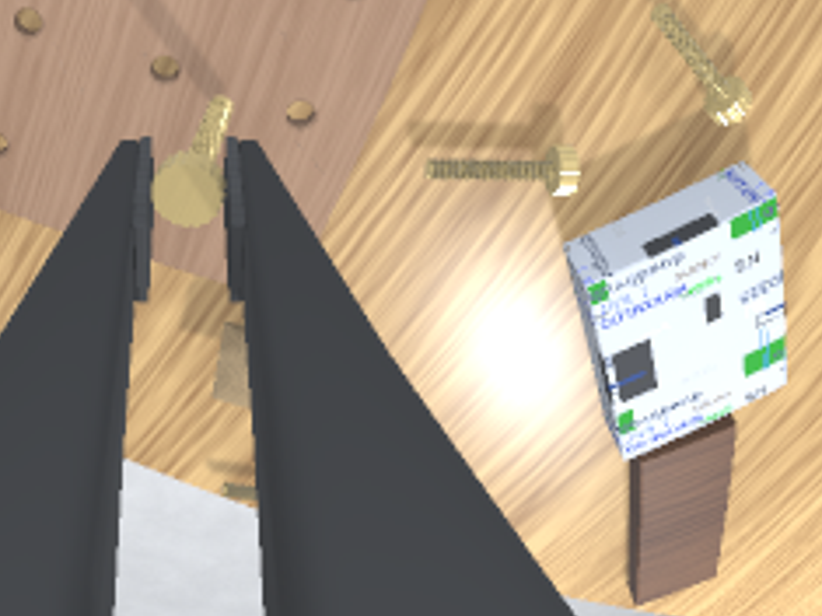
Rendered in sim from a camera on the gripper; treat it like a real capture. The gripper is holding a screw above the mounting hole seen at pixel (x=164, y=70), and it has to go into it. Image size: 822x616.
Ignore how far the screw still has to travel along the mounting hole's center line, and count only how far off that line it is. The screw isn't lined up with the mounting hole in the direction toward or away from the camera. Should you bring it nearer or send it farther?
Nearer
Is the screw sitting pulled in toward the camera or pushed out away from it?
Pushed out away from the camera, 5.8 mm.
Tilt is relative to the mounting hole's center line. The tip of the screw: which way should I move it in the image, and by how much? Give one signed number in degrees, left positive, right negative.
7.3°
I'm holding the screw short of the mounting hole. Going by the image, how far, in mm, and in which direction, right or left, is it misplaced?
14.8 mm, right
